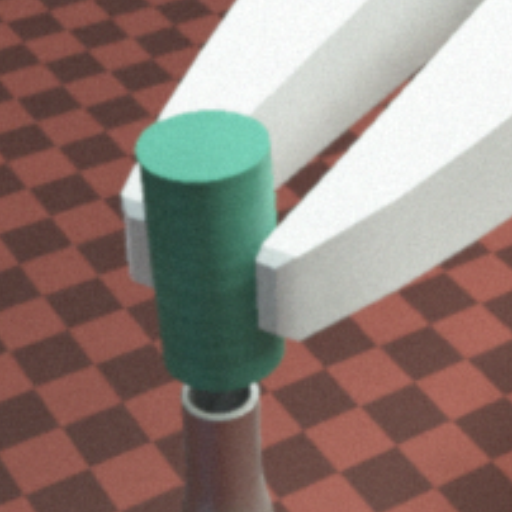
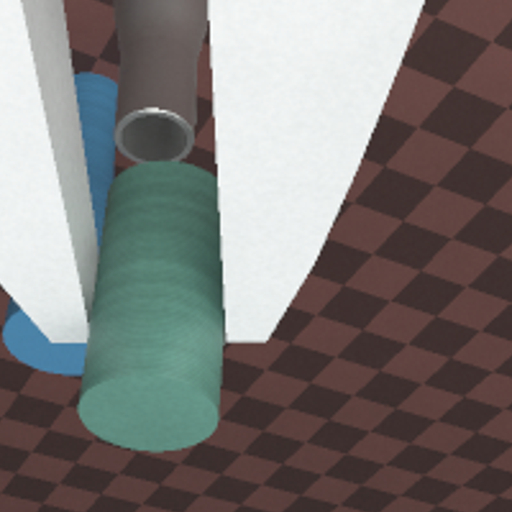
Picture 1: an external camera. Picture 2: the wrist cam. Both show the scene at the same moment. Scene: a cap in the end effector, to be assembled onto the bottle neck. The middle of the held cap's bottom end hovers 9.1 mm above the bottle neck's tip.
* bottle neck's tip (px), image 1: (219, 392)
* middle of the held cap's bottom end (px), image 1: (224, 352)
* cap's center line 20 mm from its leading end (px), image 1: (211, 223)
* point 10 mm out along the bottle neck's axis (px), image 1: (216, 333)
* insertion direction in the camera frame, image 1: [-0.02, 0.82, 0.57]
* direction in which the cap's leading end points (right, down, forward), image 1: [0.02, 0.83, 0.56]
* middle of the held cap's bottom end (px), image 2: (170, 201)
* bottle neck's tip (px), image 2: (154, 139)
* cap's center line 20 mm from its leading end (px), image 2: (156, 332)
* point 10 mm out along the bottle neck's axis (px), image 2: (150, 198)
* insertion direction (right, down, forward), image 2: [-0.01, -0.80, 0.60]
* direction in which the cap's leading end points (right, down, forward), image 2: [0.03, -0.81, 0.59]
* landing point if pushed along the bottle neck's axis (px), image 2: (172, 148)
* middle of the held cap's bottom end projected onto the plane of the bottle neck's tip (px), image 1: (227, 405)

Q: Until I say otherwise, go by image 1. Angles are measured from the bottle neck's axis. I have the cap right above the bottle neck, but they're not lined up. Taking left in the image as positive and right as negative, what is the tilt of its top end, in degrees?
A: 2°

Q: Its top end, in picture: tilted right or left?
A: left

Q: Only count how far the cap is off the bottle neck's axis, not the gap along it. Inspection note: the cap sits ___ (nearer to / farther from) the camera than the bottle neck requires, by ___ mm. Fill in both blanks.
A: Nearer to, 3 mm

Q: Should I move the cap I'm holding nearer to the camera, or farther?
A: I should move it farther.

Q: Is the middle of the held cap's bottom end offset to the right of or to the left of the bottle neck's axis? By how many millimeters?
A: 1 mm right

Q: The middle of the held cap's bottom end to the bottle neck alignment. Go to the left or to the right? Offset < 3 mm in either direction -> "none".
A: none

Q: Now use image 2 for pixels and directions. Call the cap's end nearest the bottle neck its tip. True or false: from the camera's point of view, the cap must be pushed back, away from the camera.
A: False

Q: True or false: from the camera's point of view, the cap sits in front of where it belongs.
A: False

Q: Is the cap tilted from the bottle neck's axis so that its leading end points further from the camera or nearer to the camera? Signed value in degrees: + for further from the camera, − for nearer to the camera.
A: -1

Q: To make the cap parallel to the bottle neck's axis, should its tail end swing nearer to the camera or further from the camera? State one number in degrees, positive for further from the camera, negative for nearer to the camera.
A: -1
